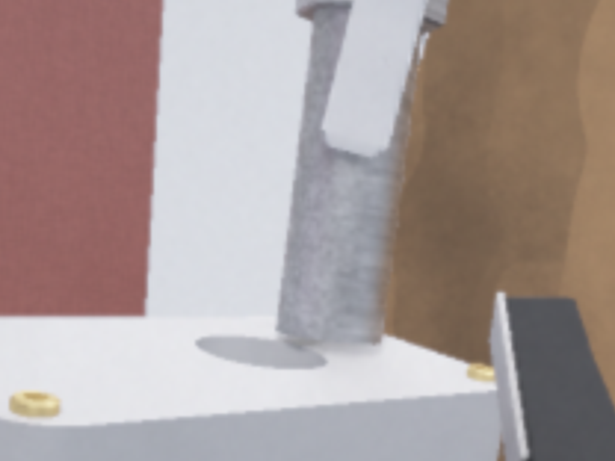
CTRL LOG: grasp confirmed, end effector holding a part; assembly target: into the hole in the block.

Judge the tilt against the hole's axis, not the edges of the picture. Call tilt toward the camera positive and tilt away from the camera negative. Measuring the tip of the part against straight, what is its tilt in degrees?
+7.0°
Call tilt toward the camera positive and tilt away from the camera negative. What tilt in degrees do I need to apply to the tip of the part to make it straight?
-7.0°
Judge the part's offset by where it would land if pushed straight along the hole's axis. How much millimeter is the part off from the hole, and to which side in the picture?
9.6 mm to the right
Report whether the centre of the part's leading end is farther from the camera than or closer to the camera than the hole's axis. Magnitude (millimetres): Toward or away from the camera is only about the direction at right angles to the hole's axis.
Farther, 12.4 mm
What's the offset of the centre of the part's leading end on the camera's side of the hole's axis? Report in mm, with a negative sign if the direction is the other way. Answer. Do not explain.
-12.4
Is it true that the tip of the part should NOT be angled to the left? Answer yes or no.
no
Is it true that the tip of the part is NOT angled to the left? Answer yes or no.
yes
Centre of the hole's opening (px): [261, 351]
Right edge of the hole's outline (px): [327, 361]
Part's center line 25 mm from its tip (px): [348, 177]
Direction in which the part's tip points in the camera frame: [-0.12, 0.99, 0.08]
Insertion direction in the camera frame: [-0.16, 0.97, 0.20]
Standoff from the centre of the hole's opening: 1.2 mm
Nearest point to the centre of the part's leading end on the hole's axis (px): [262, 343]
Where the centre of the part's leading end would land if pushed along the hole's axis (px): [327, 344]
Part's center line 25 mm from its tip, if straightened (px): [354, 177]
